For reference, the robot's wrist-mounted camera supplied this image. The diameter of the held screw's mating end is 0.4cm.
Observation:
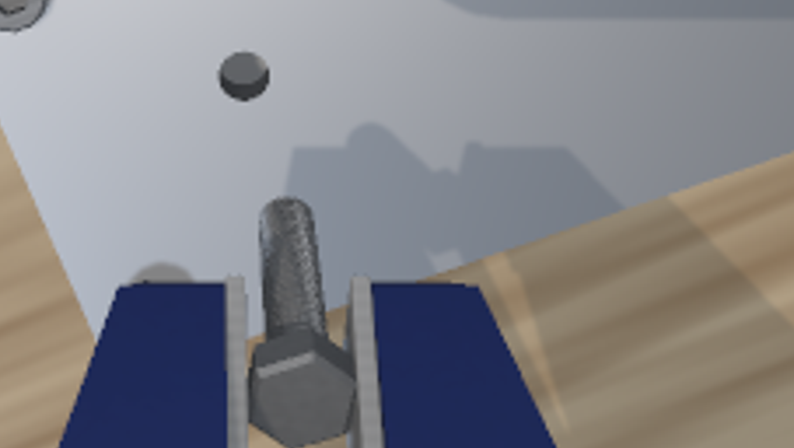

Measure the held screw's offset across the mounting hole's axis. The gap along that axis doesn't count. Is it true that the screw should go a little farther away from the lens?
No
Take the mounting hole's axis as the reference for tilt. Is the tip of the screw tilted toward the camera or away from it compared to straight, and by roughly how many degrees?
Toward the camera, 8°
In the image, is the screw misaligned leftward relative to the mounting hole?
No
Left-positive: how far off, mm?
-2 mm
